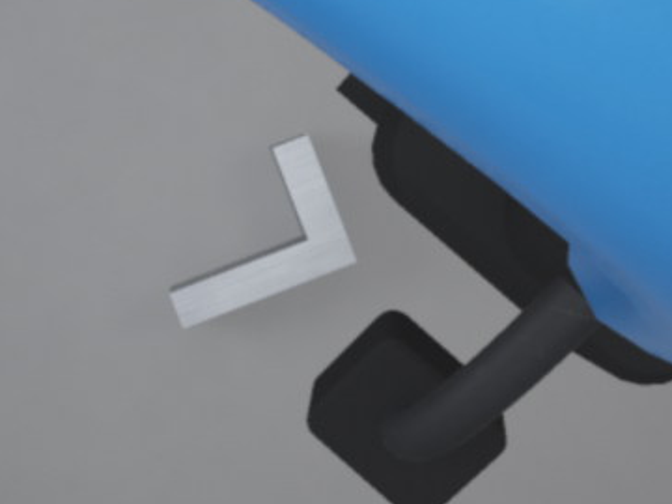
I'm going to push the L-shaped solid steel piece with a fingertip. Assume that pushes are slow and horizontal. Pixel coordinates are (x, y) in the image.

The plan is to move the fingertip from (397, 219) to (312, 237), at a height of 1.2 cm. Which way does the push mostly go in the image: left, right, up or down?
left

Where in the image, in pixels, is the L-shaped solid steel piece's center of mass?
(276, 243)

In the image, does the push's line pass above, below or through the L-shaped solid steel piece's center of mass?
Through it

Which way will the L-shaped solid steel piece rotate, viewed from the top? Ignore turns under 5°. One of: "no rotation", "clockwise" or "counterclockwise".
no rotation
